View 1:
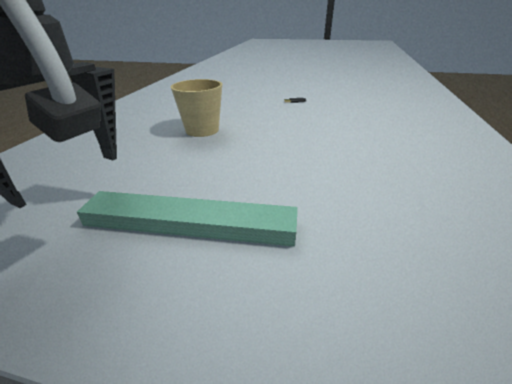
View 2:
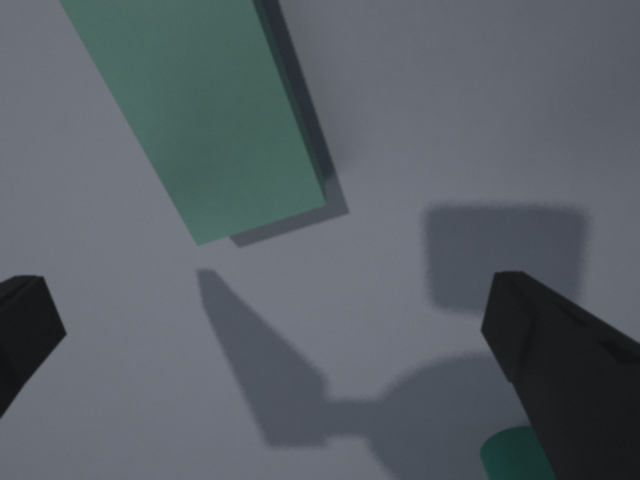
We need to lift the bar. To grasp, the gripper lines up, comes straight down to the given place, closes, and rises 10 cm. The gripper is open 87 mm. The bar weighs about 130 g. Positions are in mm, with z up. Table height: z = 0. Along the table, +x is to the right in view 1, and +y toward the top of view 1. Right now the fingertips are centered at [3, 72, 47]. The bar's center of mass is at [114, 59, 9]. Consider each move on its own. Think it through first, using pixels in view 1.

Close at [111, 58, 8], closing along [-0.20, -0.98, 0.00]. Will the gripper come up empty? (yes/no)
Open fingertips: [165, 249] and [200, 193]
Their height above the table: 8 mm
Way in: clear.
The fingers overlap it by 10 mm from their tips.
Width at the pads: 37 mm
Once gripped, the pads press on it head-on.
Weight: about 130 g
Center of mass: [188, 216], 3 mm horizontally from the middle of where it's gripped
The pads can hold that.
Answer: no

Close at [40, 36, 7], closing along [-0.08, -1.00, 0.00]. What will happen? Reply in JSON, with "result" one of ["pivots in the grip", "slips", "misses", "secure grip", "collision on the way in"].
Open fingertips: [77, 271] and [126, 206]
Their height above the table: 7 mm
Way in: a finger hits the bar at [117, 198].
Answer: {"result": "collision on the way in"}

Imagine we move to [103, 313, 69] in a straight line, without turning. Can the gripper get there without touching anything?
Path of the gripper's tip: [70, 178] to [207, 88]
Height above the table: 47 mm to 69 mm
After 157 mm, a finger hits the cup at [185, 91].
Answer: No

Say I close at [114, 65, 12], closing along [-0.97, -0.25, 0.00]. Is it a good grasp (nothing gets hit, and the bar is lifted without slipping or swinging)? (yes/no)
Open fingertips: [144, 218] and [231, 204]
Their height above the table: 12 mm
Way in: a finger hits the bar at [141, 217].
Answer: no

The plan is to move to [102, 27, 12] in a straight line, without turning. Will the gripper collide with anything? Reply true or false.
Path of the gripper's tip: [70, 178] to [167, 236]
Height above the table: 47 mm to 12 mm
After 96 mm, a finger hits the bar at [177, 199].
Answer: true

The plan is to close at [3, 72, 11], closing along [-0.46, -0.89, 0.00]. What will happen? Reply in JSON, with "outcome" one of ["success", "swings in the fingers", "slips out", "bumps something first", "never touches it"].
Open fingertips: [40, 234] and [117, 187]
Their height above the table: 11 mm
Way in: clear.
The fingers overlap it by 7 mm from their tips.
They meet a corner or a slope.
That's too steep for friction to hold.
Answer: {"outcome": "slips out"}
